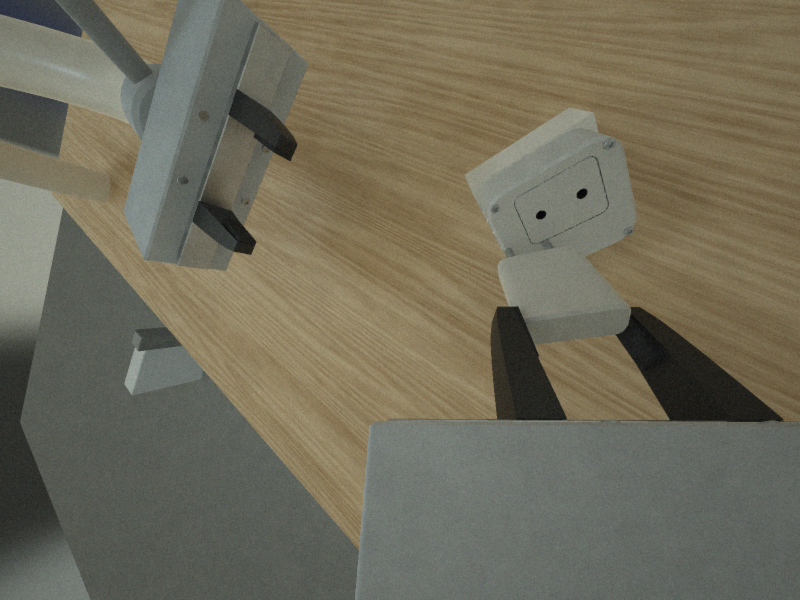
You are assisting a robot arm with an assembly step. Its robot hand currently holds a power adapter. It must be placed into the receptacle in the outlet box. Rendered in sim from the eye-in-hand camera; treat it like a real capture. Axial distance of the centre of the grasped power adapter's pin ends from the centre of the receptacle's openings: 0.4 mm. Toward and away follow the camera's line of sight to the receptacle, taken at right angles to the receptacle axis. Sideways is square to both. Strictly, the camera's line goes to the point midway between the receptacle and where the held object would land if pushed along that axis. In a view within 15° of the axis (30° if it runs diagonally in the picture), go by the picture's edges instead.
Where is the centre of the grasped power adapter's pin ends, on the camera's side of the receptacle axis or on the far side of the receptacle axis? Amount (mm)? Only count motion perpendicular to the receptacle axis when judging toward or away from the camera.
far side, 9 mm

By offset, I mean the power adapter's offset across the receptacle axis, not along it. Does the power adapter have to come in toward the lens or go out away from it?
in

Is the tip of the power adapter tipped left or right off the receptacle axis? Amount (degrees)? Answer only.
0°

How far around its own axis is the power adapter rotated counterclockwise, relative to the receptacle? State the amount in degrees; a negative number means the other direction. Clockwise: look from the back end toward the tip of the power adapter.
-17

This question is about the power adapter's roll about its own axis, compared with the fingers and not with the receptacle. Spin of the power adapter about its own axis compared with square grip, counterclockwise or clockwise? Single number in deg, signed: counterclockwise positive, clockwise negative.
+17

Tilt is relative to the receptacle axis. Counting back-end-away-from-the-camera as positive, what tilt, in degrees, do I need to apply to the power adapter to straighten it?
2 degrees

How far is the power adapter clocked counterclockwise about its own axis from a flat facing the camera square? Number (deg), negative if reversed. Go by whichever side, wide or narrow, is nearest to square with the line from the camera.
-21
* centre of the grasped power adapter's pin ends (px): (526, 247)
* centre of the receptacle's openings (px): (560, 204)
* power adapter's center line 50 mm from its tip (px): (559, 303)
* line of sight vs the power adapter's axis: 31°
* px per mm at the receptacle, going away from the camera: 1.8
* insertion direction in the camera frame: [0.07, -0.62, 0.78]
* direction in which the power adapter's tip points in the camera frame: [0.10, -0.60, 0.79]
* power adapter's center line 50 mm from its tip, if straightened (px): (561, 305)
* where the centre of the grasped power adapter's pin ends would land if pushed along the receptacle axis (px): (526, 246)
